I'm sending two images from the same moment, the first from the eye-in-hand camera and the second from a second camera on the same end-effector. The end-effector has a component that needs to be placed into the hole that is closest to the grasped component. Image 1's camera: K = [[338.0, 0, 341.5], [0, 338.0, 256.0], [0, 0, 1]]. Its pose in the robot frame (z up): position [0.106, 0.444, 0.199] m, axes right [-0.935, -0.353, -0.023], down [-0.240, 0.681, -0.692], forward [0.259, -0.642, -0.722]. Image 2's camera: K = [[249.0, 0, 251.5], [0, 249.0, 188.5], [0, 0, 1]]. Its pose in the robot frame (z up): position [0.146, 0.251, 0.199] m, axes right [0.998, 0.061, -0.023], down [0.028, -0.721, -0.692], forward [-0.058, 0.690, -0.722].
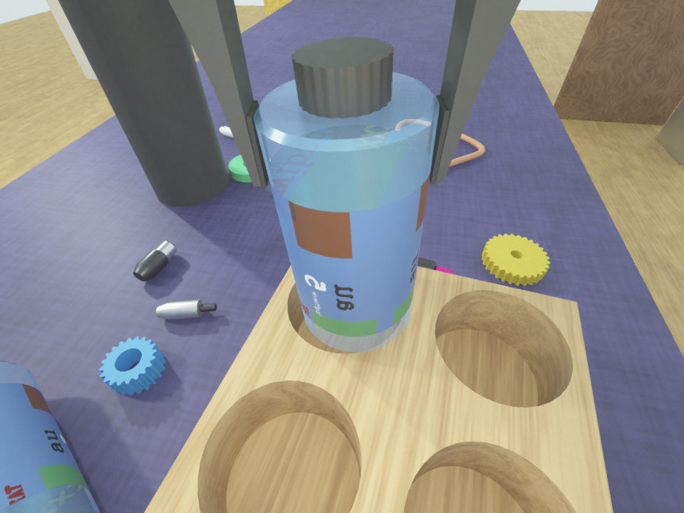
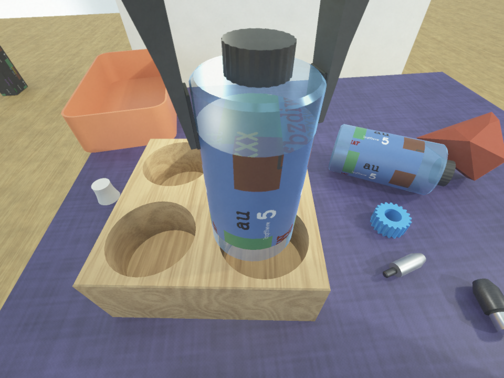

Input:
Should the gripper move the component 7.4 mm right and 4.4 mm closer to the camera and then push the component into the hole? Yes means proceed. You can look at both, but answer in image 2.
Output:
No. Tilt the component's top 2 deg left, pivoting on its leading end. Then make that move, and slide it straight in.
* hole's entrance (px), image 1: (345,300)
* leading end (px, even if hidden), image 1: (356,305)
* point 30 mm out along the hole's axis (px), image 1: (344,261)
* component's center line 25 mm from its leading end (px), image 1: (354,272)
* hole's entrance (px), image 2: (263,235)
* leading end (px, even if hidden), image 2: (252,226)
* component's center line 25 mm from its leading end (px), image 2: (253,202)
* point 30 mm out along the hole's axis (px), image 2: (264,207)
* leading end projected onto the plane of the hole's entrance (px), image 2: (252,230)
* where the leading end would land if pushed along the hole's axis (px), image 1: (356,310)
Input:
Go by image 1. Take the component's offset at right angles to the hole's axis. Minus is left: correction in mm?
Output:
-5.8 mm
